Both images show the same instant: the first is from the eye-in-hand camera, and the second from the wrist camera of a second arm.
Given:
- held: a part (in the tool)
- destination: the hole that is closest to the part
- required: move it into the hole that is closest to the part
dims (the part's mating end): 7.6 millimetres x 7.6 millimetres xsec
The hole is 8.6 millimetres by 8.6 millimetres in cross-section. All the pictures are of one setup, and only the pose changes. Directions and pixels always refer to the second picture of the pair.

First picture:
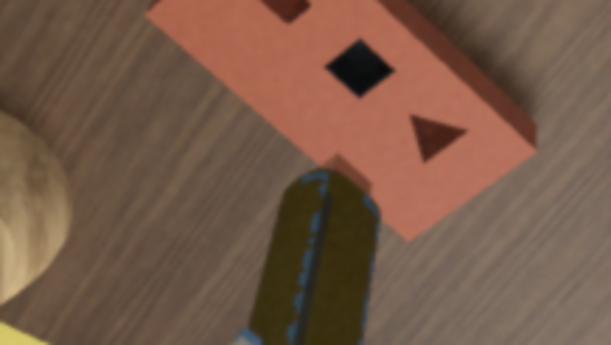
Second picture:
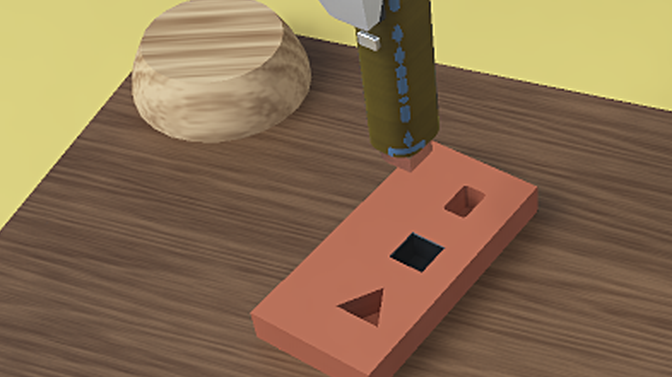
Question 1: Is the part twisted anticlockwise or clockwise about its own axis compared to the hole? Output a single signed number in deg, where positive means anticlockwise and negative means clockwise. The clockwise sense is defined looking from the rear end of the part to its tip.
0

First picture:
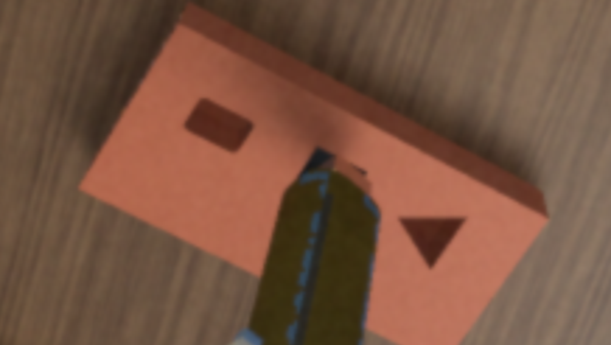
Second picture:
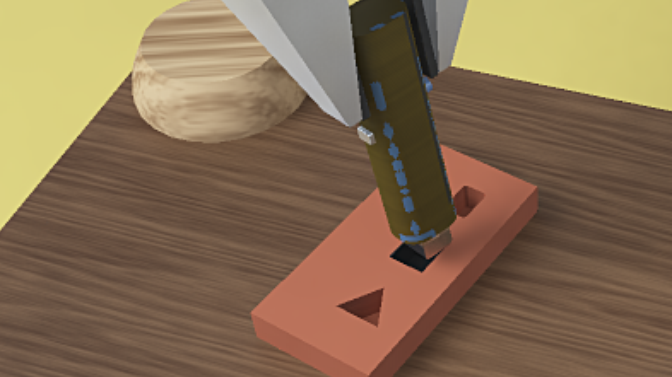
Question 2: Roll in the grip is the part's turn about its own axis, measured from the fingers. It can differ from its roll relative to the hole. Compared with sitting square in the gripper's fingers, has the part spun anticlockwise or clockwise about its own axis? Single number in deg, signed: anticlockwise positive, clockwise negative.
0
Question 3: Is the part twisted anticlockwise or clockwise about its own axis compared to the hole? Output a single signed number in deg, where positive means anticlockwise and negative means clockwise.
-15
